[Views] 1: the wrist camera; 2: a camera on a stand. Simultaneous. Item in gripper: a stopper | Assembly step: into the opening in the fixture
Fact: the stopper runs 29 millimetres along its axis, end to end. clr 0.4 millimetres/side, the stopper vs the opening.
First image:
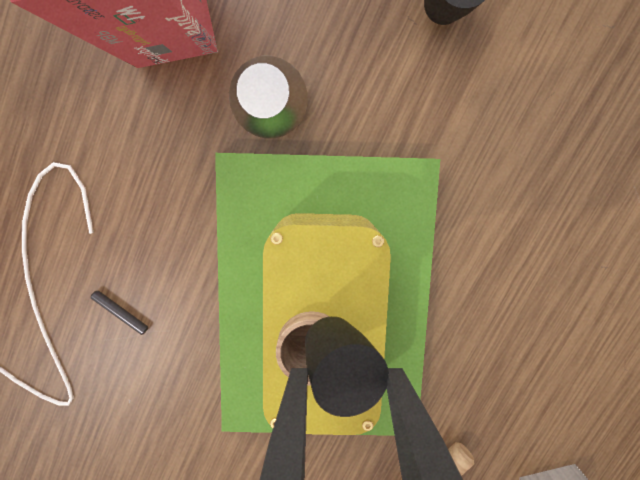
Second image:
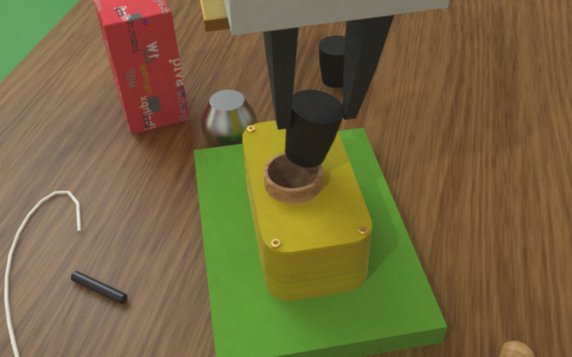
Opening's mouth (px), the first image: (311, 353)
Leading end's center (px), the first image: (330, 340)
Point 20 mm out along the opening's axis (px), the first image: (310, 380)
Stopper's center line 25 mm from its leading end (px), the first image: (347, 374)
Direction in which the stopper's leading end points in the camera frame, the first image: [-0.20, -0.21, 0.96]
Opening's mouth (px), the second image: (293, 170)
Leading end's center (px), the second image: (304, 153)
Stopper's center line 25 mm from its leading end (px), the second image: (315, 113)
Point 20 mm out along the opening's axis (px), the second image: (292, 138)
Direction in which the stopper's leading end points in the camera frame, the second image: [-0.18, 0.72, 0.67]
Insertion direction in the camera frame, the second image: [0.02, 0.72, 0.70]
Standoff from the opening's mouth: 2.8 mm
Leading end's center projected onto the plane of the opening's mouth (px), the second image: (304, 158)
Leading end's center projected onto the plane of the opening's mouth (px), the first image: (329, 336)
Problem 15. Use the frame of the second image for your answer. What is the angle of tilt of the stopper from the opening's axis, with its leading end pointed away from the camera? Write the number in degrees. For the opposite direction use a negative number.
-1
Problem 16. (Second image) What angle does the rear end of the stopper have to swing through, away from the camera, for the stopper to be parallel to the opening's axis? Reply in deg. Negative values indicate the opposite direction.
-1
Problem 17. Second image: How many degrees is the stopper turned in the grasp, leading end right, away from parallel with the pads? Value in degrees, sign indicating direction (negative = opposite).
-12
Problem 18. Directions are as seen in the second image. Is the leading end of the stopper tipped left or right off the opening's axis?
Left
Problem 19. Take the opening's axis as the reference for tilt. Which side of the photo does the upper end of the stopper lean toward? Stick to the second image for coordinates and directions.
The right.
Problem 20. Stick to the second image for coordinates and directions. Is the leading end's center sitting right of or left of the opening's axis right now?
Right
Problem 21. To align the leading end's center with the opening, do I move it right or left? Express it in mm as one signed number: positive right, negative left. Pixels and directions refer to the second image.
-5.7
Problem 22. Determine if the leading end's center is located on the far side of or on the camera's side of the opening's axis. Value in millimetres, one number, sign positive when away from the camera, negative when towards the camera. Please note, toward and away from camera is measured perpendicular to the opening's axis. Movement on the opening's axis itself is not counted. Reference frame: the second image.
8.4
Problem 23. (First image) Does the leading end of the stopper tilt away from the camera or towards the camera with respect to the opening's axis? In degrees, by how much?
Towards, 1 degree
